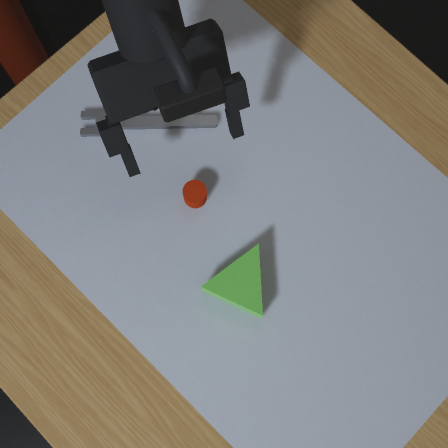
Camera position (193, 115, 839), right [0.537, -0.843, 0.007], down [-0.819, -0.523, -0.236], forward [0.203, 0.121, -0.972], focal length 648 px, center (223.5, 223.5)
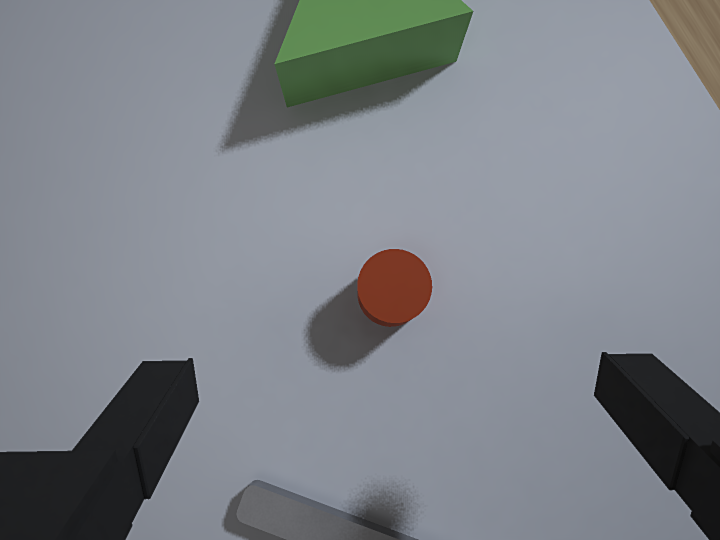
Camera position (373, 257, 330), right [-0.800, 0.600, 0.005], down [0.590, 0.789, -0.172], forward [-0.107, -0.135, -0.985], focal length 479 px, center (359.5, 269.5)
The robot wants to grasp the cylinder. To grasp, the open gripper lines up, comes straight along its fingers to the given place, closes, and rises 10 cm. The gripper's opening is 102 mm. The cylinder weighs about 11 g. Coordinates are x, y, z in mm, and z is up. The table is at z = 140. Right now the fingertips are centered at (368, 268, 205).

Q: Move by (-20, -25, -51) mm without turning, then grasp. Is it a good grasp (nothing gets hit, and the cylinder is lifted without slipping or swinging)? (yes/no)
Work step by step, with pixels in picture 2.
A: Open fingertips: (249, 284) and (524, 280)
Their height above the table: 14 mm
Way in: clear.
The fingers overlap it by 14 mm from their tips.
Width at the pads: 26 mm
Once gripped, the pads press on it head-on.
Weight: about 11 g
Center of mass: (392, 289)
The pads can hold that.
Answer: yes

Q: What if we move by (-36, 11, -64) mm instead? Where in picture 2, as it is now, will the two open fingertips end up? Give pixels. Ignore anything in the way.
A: (343, 336) and (603, 332)

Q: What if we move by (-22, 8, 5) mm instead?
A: (281, 354) and (693, 348)
